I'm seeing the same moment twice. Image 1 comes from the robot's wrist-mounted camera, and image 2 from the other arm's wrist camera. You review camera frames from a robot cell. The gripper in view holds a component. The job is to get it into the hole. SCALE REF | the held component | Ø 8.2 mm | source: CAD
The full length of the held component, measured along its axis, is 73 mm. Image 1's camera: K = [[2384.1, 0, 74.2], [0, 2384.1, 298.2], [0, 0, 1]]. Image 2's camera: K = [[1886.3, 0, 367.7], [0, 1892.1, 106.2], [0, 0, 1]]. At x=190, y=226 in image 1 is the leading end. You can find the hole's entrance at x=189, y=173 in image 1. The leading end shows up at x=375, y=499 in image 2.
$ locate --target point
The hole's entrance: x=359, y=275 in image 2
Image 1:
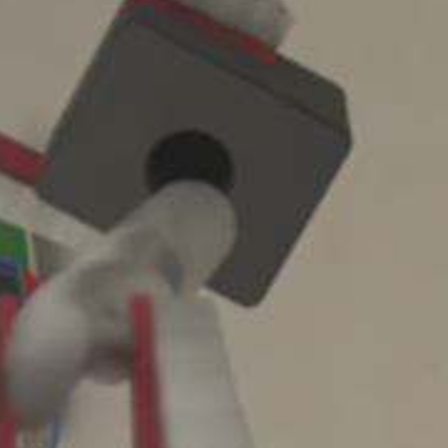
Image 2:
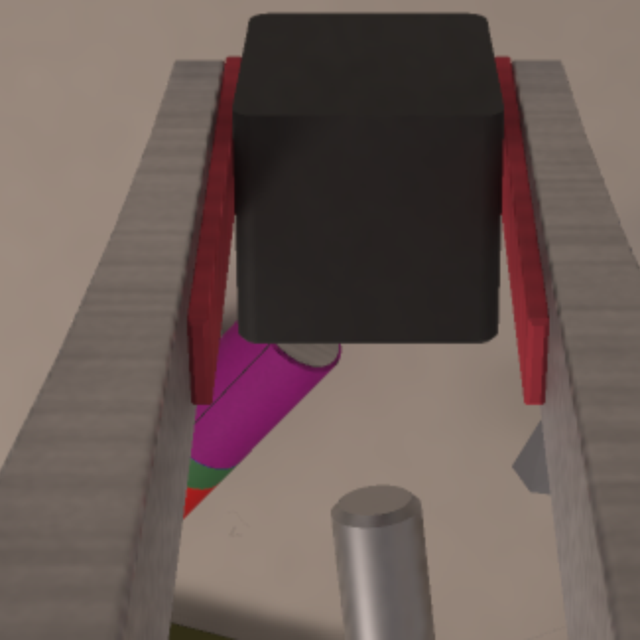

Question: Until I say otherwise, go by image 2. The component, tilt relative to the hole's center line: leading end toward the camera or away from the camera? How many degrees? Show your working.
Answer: Leading end at x=375, y=499
10 mm back along its center line: x=386, y=603
If it were straight, that would be at x=374, y=594
The difference has a component of 10.0 px toward the camera
At about 6.51 px/mm, that's 10.0 / 6.51 = 1.5 mm
Its back end leans asin(1.5 / 10) = 9° that way, so its leading end points away from the camera
Final answer: 9° away

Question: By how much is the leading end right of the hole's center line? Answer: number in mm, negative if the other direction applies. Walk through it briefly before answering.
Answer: Leading end at x=375, y=499, hole at x=359, y=275
Gap along the axis ≈ 22.1 mm
Pushed straight in, it lands at x=375, y=275
Its miss has a component of 15.4 px right
Scale that way ≈ 11.69 px/mm
Offset = 15.4 / 11.69 = 1.3 mm
Final answer: 1.3

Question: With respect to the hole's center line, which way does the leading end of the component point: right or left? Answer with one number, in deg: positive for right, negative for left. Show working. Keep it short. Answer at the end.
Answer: Leading end at x=375, y=499
10 mm back along its center line: x=386, y=603
If it were straight, that would be at x=374, y=594
The difference has a component of 11.2 px right
At about 10.98 px/mm, that's 11.2 / 10.98 = 1.0 mm
Its back end leans asin(1.0 / 10) = 6° that way, so its leading end points left
Final answer: -6
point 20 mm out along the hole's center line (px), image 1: x=182, y=231
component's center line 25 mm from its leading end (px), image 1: x=153, y=263
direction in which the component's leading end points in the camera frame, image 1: [0.16, -0.15, 0.98]
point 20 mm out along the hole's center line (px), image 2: x=360, y=479
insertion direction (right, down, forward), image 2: [0.00, -0.94, -0.35]
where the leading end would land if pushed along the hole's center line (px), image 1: x=197, y=162

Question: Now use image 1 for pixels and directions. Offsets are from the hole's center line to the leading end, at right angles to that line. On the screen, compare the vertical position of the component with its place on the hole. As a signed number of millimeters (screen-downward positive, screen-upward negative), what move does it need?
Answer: +1.1 mm

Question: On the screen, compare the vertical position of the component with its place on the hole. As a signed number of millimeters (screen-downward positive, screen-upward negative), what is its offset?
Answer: -1.1 mm

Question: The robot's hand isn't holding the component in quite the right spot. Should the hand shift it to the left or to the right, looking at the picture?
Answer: It should shift it to the left.

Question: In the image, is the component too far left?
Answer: No
